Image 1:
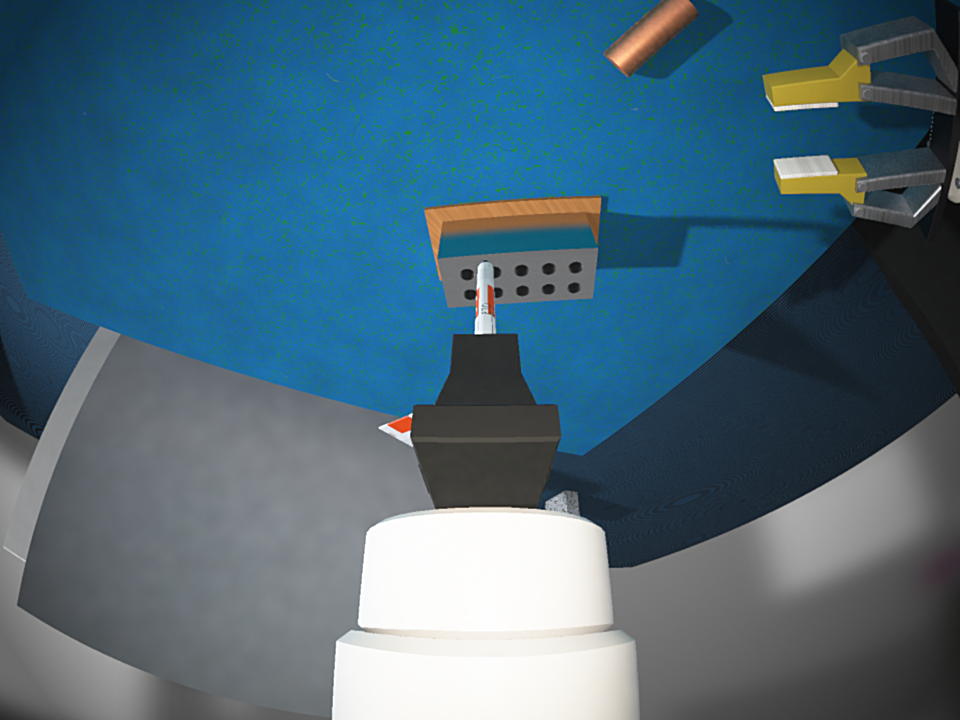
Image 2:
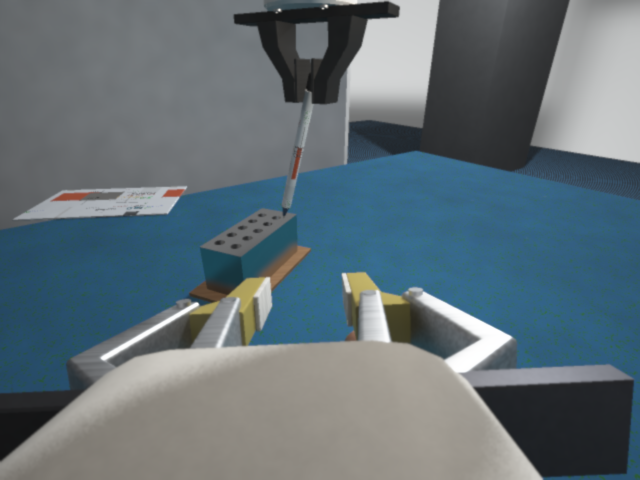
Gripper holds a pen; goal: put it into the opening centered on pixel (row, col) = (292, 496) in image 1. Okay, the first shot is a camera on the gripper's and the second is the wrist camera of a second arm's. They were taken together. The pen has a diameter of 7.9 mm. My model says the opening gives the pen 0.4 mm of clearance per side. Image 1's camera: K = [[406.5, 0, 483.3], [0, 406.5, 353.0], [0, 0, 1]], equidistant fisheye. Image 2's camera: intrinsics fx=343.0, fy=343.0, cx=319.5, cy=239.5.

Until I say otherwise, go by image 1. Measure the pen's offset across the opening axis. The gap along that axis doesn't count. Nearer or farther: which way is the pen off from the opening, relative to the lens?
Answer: Nearer
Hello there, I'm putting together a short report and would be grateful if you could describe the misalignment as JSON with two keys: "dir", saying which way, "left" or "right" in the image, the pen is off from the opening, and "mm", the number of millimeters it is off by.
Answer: {"dir": "left", "mm": 5.8}
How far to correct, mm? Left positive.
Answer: -5.8 mm
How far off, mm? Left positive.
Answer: 5.8 mm
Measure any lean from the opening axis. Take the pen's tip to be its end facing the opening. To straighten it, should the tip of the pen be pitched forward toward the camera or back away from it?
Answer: The tip should be pitched forward toward the camera.
